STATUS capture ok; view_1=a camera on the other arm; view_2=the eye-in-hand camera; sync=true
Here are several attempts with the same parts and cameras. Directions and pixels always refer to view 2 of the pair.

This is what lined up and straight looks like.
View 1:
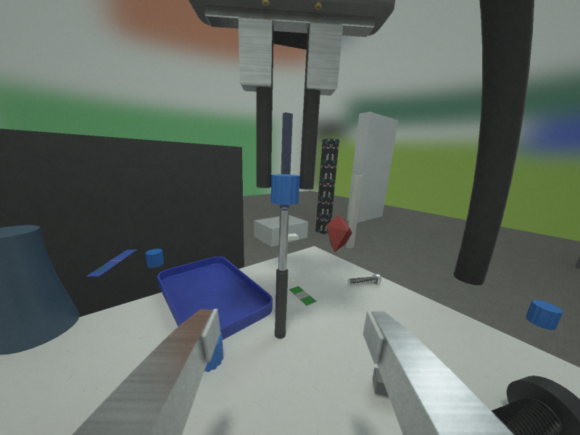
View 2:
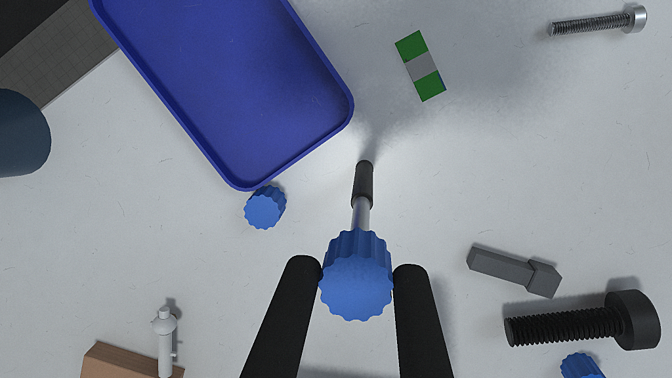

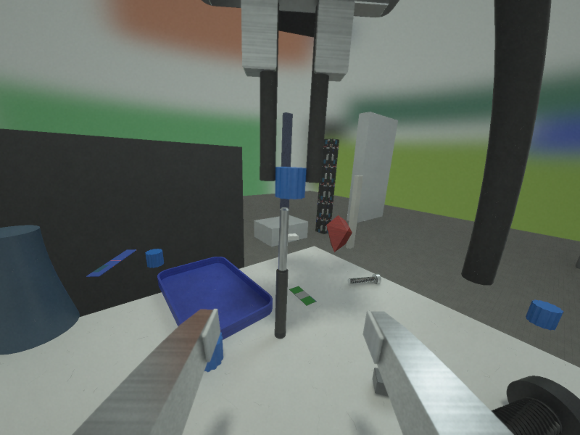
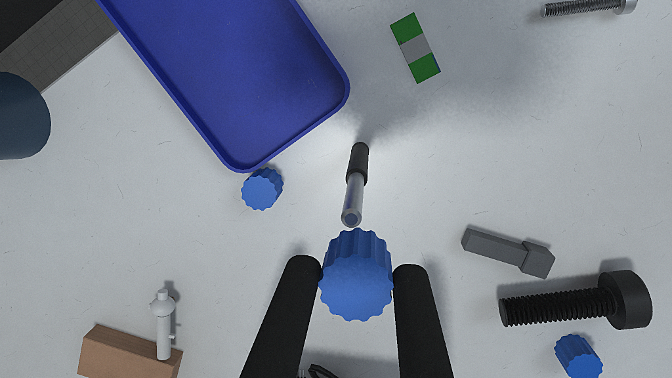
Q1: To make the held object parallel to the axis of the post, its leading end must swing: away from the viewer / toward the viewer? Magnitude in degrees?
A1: 0°
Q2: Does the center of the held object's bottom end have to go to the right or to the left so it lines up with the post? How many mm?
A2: left, 4.0 mm
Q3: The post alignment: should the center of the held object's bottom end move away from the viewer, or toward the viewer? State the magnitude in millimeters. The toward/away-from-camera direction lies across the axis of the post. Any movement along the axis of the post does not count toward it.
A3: toward, 10.6 mm
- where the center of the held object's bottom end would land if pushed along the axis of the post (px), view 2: [358, 245]
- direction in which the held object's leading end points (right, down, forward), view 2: [0.08, -0.28, 0.96]

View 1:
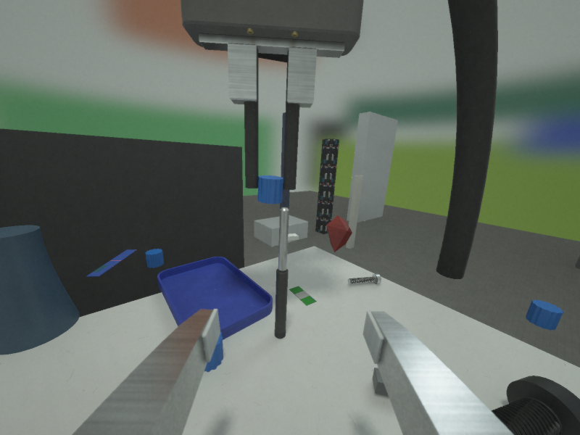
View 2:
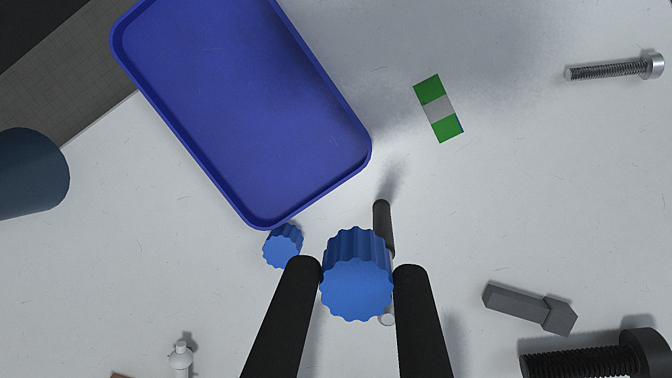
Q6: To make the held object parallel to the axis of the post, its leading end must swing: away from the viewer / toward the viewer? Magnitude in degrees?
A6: away, 4°
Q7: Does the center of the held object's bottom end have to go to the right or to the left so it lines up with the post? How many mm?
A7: right, 12.0 mm
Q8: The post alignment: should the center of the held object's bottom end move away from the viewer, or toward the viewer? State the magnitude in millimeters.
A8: away, 27.1 mm
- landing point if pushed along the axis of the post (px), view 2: [356, 254]
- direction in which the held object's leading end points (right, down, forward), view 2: [0.04, -0.34, 0.94]

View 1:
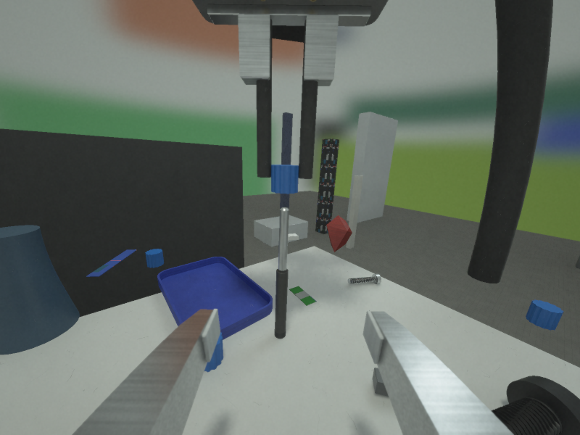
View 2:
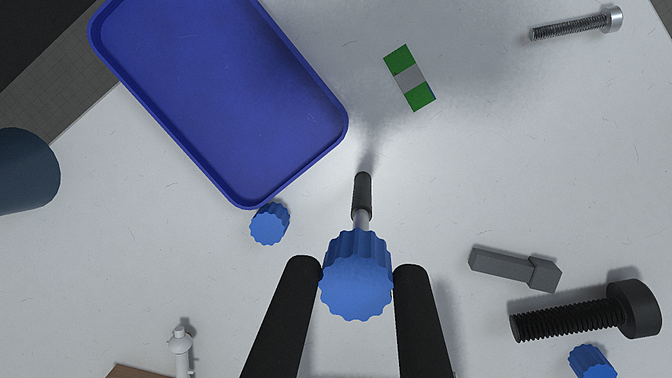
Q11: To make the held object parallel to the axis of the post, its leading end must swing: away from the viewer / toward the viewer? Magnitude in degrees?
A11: 0°
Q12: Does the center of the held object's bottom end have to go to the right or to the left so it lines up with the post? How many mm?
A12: right, 0.7 mm
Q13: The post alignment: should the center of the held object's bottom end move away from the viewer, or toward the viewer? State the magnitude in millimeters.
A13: away, 9.0 mm
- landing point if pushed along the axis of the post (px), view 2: [358, 244]
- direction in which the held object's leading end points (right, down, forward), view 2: [0.08, -0.28, 0.96]
